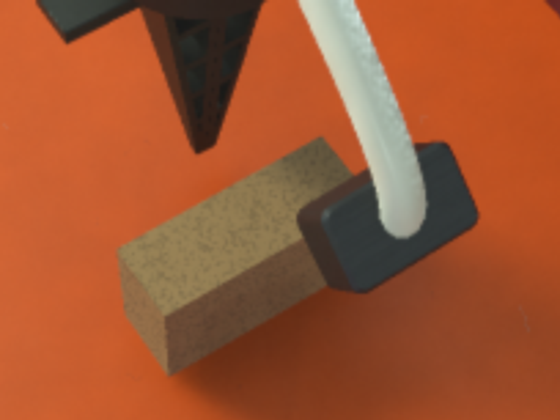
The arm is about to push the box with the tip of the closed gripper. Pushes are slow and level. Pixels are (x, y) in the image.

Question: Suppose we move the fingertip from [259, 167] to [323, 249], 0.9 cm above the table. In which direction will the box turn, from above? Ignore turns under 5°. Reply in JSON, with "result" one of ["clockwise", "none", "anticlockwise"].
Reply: {"result": "clockwise"}
